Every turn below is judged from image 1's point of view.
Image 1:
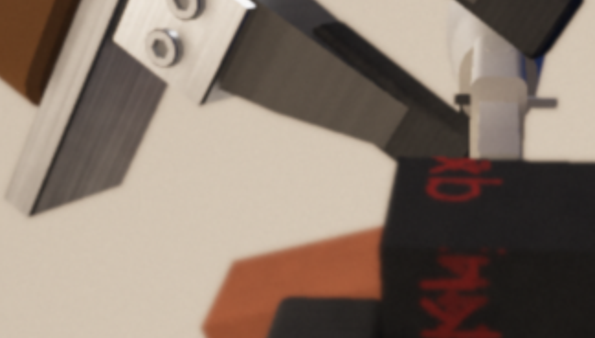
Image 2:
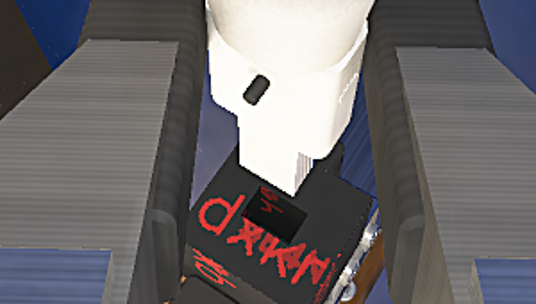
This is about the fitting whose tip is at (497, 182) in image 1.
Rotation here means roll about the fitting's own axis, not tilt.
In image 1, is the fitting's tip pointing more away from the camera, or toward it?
toward

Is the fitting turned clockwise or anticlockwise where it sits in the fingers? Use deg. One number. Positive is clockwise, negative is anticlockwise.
-31
